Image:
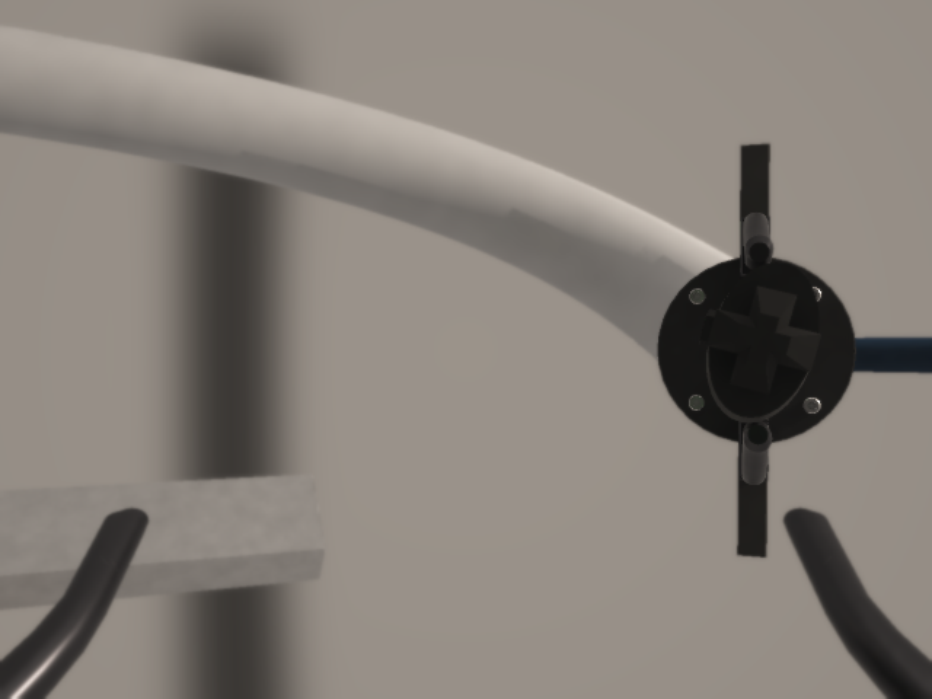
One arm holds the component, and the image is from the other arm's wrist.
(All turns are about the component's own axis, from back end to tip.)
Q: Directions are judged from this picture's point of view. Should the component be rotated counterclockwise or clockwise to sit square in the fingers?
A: counterclockwise
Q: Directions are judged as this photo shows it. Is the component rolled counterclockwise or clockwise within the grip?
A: clockwise
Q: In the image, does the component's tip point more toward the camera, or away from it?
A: toward
